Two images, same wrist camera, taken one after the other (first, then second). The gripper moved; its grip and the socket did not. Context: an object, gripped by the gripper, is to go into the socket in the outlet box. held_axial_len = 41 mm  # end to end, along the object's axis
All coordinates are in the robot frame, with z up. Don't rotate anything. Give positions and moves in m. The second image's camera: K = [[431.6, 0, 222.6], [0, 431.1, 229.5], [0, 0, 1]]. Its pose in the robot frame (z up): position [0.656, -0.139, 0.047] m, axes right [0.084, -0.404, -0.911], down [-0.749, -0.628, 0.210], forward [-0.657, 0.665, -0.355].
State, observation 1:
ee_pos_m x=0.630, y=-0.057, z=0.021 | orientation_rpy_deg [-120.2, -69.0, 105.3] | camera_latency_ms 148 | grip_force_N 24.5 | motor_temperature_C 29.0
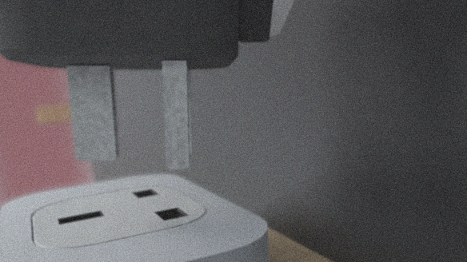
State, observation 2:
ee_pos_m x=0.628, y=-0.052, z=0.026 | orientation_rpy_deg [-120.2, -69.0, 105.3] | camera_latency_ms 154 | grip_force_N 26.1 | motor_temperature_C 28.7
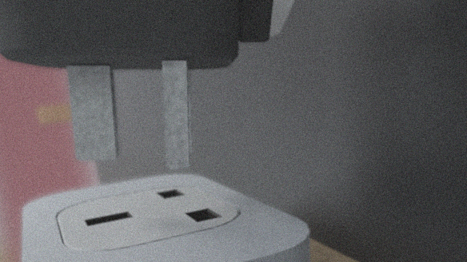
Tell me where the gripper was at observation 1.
x=0.630, y=-0.057, z=0.021

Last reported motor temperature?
28.7 C

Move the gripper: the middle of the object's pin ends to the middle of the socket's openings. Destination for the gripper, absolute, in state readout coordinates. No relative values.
x=0.618, y=-0.057, z=0.026
